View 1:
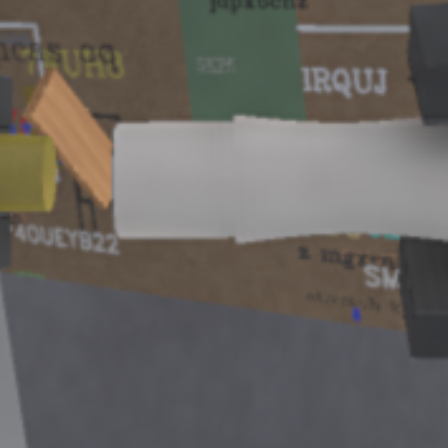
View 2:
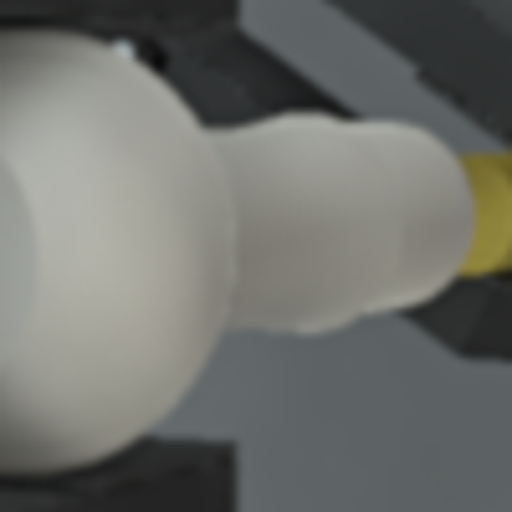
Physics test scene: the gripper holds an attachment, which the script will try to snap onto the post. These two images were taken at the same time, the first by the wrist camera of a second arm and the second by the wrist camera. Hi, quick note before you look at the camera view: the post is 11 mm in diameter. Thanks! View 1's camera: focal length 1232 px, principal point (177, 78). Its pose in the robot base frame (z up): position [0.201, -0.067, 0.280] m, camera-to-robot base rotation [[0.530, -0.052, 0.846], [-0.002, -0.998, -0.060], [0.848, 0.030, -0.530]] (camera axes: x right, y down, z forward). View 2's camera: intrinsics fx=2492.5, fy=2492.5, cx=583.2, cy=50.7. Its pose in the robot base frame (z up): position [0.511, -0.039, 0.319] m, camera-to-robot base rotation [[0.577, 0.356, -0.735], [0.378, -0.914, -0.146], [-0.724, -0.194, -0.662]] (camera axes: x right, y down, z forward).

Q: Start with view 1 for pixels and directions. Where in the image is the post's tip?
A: (49, 173)

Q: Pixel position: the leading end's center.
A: (117, 180)

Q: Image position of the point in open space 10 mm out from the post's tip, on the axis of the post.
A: (118, 174)

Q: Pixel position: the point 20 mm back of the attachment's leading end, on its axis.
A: (259, 178)

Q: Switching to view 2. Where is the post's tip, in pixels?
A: (464, 214)

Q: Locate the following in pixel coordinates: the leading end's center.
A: (391, 214)

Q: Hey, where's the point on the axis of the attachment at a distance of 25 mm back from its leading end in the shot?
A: (255, 227)

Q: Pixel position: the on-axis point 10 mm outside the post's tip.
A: (417, 220)

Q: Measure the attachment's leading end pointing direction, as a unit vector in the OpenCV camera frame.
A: [0.36, 0.02, 0.93]

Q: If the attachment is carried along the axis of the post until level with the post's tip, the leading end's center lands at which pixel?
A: (440, 209)

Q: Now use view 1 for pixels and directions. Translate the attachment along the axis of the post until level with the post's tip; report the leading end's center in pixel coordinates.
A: (46, 179)

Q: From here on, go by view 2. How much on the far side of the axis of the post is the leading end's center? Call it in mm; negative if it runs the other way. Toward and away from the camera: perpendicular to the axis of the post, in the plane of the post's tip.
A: 2

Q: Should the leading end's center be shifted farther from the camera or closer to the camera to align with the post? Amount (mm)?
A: 2 mm closer

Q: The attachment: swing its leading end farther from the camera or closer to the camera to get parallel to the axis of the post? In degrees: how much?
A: 1° closer

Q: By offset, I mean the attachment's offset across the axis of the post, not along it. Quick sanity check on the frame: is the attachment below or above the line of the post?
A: Above

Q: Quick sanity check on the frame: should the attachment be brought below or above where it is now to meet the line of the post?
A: Below

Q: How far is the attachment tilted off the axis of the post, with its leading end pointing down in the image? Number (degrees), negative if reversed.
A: 1

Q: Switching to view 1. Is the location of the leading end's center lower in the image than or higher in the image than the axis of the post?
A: lower
